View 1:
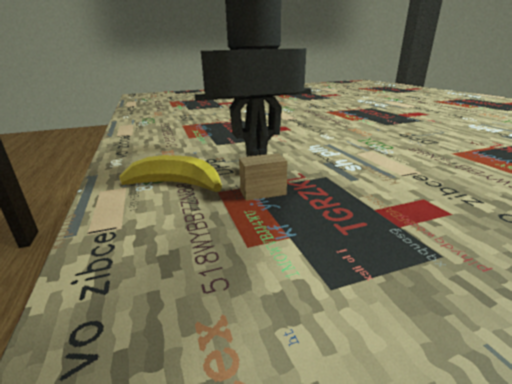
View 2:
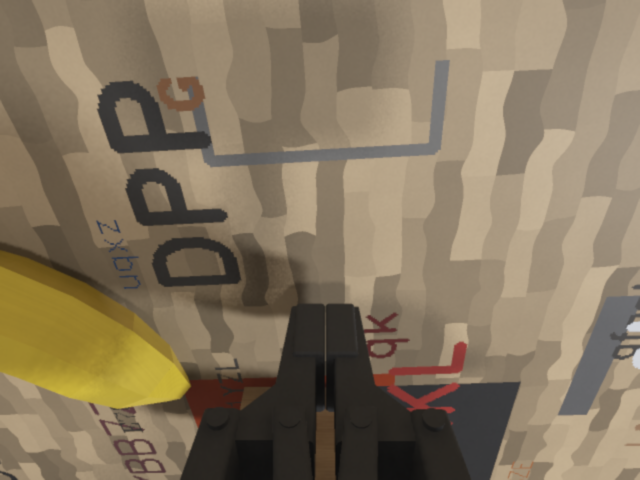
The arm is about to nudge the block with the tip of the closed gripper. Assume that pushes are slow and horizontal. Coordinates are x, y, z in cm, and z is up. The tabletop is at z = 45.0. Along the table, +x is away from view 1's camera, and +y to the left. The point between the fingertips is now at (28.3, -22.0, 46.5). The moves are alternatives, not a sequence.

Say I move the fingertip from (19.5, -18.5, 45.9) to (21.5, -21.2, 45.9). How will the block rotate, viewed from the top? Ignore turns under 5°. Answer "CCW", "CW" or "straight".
straight

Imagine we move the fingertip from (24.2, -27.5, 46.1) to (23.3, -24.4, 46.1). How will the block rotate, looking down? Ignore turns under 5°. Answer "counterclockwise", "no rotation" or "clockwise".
no rotation

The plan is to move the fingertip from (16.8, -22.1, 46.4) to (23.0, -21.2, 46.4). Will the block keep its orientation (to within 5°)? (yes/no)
no

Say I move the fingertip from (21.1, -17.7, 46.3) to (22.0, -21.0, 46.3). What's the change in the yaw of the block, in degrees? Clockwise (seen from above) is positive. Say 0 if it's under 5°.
0

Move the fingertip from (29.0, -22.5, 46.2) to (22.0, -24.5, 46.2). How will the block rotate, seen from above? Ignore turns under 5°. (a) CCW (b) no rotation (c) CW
c

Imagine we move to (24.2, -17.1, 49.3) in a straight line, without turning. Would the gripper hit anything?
No.

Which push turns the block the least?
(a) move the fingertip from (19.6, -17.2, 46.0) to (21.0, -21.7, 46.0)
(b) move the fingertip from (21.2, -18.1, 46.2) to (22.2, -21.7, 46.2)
(b)

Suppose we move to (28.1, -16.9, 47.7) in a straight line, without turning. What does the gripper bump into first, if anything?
Nothing
